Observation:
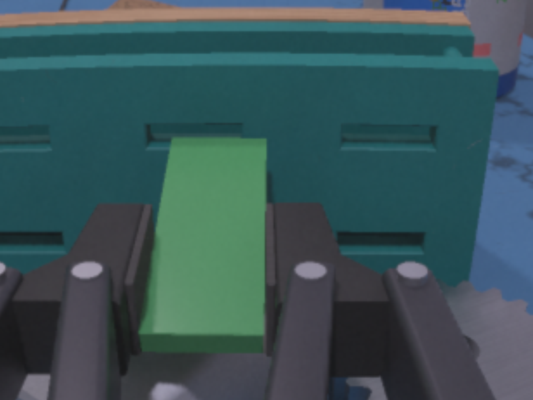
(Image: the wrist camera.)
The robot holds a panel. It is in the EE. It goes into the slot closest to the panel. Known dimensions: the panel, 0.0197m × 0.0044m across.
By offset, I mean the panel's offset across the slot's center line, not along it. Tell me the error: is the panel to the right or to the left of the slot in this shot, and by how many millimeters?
To the right, 6 millimeters
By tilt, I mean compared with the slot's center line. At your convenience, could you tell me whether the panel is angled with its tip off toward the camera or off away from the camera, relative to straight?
Toward
